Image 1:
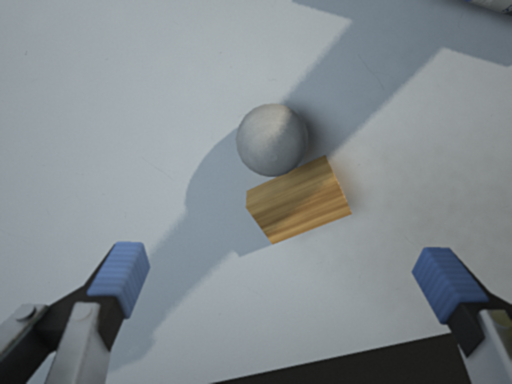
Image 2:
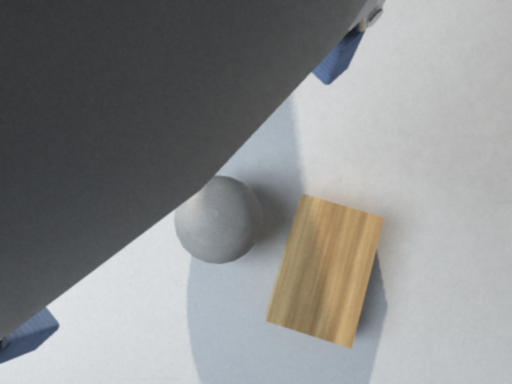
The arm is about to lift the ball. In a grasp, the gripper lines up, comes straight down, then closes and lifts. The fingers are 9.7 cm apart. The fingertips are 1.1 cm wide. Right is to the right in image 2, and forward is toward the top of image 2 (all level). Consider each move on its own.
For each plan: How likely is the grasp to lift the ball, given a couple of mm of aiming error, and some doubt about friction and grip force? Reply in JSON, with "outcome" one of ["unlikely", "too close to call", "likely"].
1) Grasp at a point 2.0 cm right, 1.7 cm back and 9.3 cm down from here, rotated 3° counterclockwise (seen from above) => {"outcome": "unlikely"}
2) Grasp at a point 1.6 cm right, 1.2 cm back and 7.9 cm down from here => {"outcome": "unlikely"}
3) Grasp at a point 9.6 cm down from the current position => {"outcome": "likely"}
